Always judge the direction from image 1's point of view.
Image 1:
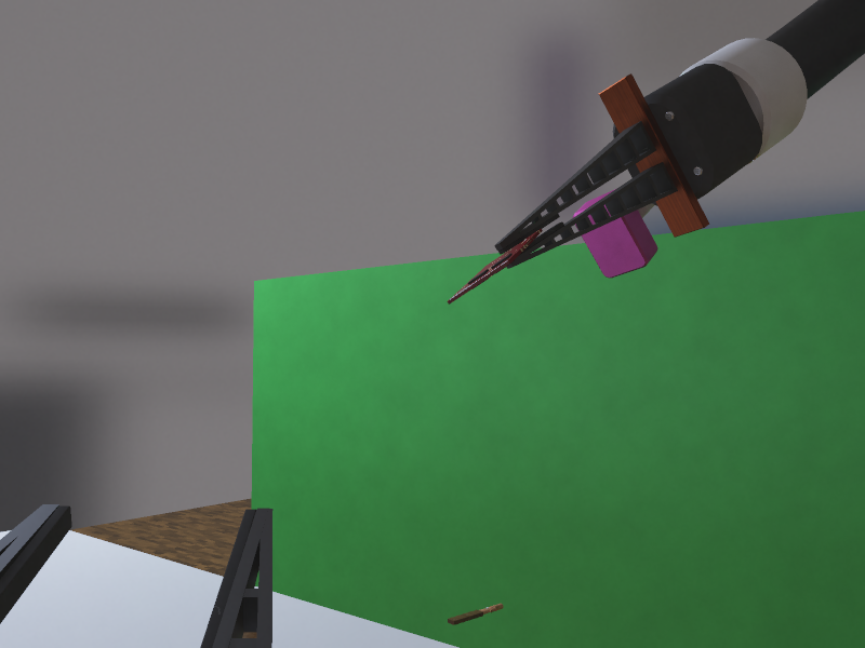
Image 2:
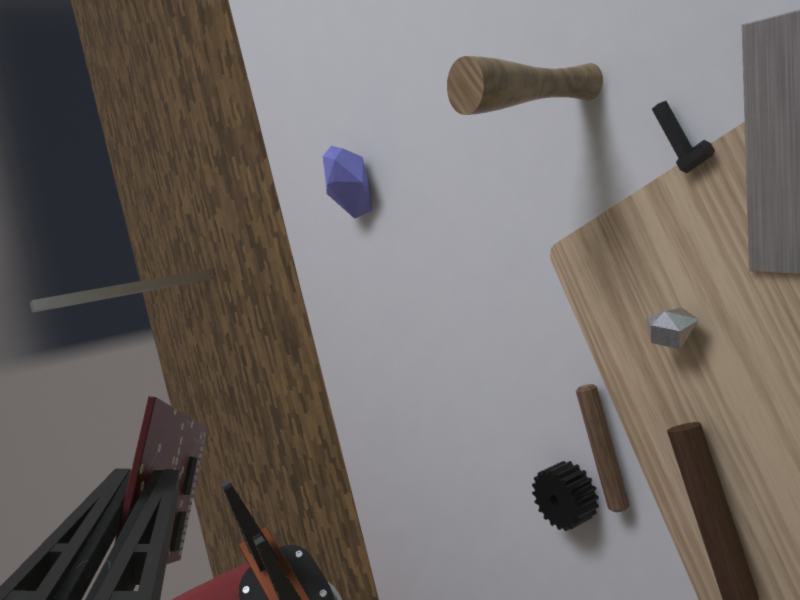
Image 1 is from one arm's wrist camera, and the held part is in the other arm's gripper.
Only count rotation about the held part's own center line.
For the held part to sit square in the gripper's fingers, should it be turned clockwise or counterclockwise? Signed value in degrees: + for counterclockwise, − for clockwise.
-6
